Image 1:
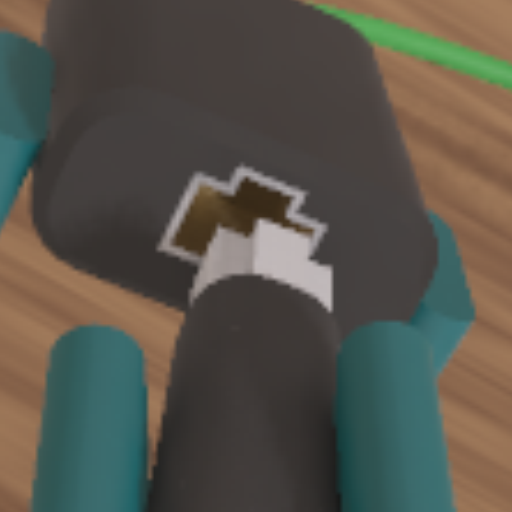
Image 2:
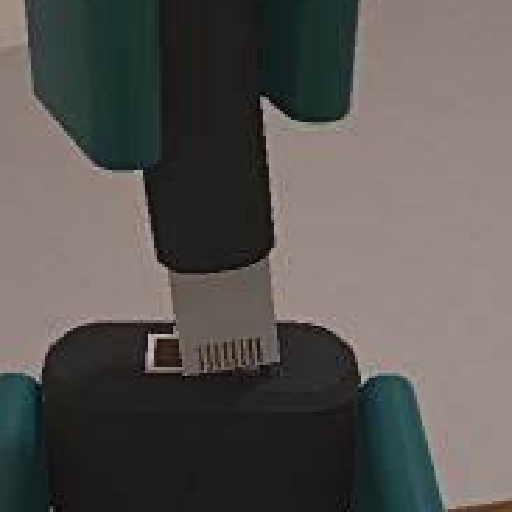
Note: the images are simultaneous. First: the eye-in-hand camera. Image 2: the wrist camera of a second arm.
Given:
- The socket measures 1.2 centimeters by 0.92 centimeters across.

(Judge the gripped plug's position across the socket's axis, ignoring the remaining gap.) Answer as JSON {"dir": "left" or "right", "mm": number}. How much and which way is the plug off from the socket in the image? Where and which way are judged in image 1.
{"dir": "right", "mm": 1.3}

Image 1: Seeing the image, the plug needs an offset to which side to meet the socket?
The left

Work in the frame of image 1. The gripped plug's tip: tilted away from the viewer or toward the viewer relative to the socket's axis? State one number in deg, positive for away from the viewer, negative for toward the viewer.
4

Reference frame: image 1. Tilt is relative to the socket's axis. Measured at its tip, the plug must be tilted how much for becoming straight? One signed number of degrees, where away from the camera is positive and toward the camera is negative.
-4°

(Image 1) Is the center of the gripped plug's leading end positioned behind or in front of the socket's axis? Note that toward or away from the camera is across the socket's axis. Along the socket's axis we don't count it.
behind

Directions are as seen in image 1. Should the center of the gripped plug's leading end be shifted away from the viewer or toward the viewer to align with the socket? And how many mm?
toward, 3.9 mm

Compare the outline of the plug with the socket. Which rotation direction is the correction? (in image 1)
Clockwise

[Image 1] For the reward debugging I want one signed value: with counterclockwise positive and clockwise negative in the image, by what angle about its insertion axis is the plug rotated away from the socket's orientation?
5°

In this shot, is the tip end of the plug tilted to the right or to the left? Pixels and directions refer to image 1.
It's tilted to the right.

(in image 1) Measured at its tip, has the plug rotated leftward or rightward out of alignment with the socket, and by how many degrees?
Rightward, 6°
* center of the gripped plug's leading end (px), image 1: [262, 276]
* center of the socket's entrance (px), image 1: [242, 236]
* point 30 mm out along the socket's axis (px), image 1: [266, 405]
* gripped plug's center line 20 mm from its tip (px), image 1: [254, 374]
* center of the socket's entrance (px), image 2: [202, 352]
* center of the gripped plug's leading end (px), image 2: [229, 356]
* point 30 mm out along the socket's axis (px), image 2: [203, 124]
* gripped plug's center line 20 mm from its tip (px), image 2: [209, 207]
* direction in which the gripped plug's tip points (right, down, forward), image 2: [0.12, 0.85, 0.50]
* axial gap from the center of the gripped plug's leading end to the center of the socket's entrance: 1.1 mm
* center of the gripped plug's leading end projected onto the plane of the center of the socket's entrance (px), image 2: [229, 363]
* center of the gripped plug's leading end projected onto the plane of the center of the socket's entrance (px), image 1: [261, 271]

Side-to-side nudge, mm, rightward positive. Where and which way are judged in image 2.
-3.3 mm

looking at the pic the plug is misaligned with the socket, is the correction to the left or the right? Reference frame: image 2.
to the left
